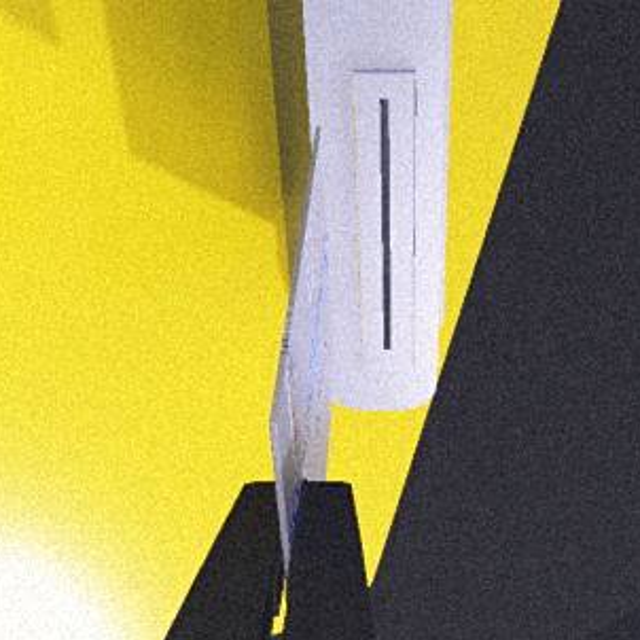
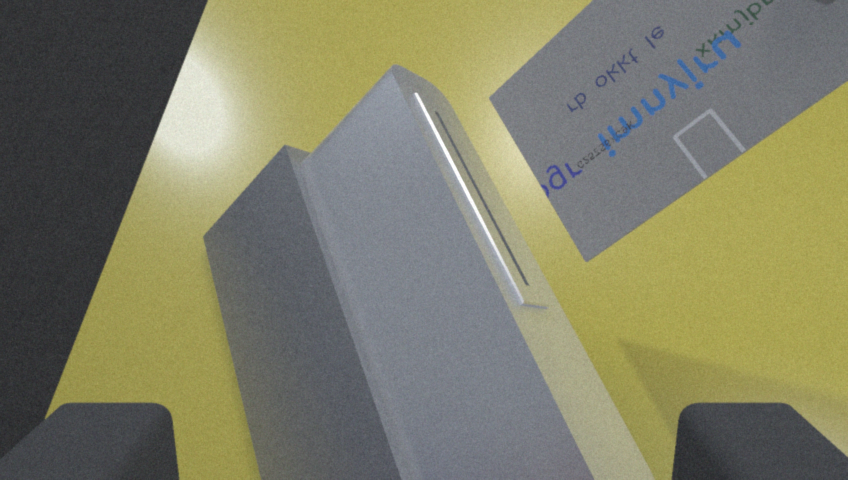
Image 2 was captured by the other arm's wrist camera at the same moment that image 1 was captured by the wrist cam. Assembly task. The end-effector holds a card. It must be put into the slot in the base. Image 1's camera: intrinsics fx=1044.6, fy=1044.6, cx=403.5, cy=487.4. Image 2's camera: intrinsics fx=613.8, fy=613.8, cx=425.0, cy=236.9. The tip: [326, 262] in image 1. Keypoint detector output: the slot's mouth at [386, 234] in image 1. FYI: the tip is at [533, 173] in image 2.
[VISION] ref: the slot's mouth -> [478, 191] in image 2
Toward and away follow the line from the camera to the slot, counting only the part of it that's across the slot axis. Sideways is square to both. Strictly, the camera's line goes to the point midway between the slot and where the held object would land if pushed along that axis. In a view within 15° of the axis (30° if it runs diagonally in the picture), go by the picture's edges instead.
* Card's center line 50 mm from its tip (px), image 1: [308, 420]
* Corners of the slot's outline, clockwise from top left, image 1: [379, 101], [389, 101], [391, 347], [383, 347]
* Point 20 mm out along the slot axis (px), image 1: [384, 285]
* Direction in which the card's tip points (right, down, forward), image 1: [0.00, -0.66, 0.75]
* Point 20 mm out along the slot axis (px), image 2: [540, 137]
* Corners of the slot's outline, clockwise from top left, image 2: [435, 112], [439, 114], [528, 283], [524, 282]
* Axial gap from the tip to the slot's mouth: 10 mm
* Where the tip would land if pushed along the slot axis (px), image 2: [502, 199]
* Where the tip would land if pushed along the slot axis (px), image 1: [329, 237]
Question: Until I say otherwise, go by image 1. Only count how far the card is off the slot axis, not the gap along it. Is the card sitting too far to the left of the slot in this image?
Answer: Yes
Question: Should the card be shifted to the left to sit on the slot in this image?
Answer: No
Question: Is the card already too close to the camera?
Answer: No
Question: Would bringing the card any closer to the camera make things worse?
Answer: No
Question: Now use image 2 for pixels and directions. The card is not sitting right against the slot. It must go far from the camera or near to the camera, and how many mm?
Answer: Near to the camera, by 10 mm.
